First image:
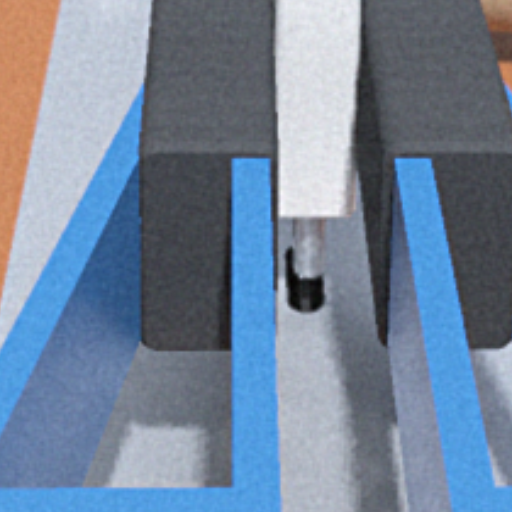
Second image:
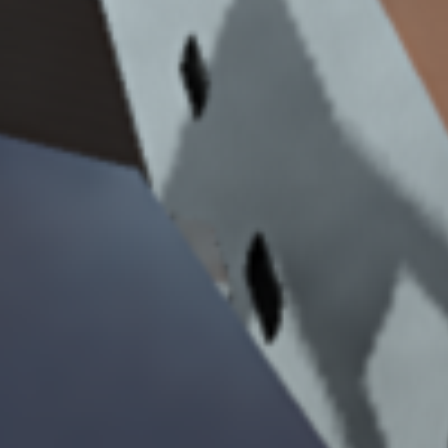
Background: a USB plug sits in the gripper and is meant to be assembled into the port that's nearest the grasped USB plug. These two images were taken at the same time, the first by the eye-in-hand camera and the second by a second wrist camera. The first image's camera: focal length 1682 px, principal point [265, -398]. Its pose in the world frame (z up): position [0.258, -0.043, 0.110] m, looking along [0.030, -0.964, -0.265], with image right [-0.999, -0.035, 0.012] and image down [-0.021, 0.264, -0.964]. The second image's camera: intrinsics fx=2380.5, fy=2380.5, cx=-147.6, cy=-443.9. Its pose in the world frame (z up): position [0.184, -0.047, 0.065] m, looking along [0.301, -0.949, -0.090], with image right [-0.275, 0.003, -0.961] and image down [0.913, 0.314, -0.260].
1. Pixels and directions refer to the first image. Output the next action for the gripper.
It's lined up and straight, so guide it straight in.

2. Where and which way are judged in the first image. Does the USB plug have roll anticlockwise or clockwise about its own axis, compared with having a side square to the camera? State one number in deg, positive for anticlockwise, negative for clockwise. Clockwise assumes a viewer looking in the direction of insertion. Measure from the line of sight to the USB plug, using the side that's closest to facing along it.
3
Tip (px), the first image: [307, 247]
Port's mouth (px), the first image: [304, 277]
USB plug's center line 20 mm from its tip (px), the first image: [313, 32]
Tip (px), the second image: [217, 271]
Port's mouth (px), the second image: [263, 286]
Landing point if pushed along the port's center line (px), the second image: [264, 283]
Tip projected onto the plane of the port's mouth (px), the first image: [307, 277]
